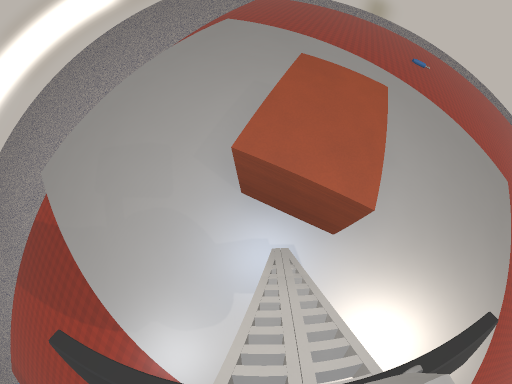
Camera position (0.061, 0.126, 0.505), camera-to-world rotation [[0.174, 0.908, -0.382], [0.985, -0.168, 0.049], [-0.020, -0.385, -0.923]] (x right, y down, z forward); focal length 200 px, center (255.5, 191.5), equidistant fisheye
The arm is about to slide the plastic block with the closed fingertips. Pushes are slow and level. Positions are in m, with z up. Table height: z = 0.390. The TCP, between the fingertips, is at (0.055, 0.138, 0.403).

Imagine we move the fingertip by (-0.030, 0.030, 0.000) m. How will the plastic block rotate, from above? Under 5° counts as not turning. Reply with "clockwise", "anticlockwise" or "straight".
anticlockwise

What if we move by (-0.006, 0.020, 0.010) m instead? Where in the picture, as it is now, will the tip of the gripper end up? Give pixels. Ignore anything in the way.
(319, 231)
